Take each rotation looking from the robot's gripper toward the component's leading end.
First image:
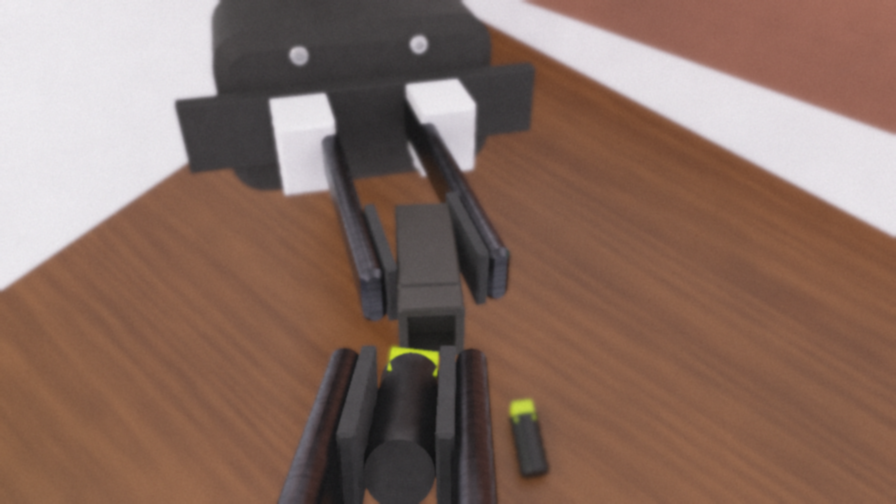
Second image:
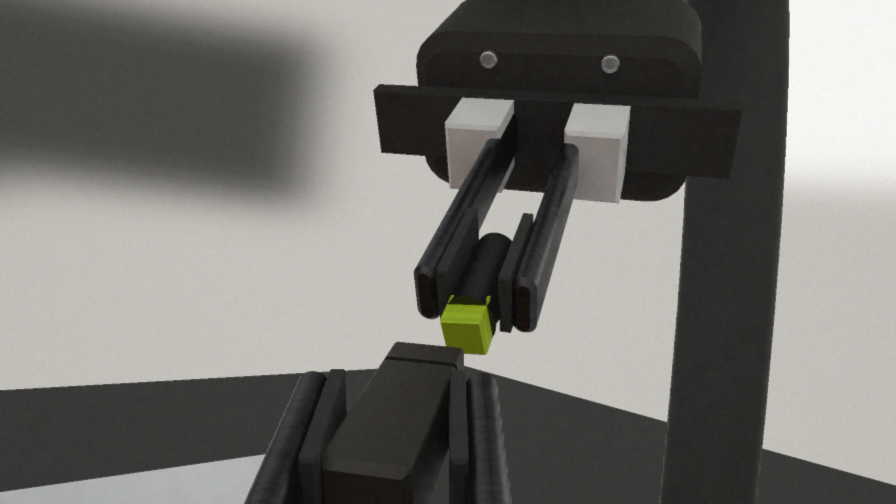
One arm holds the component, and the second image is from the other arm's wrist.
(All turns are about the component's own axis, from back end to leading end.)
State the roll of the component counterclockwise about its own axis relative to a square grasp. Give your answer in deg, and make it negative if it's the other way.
-7
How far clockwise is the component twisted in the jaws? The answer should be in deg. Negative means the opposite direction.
7
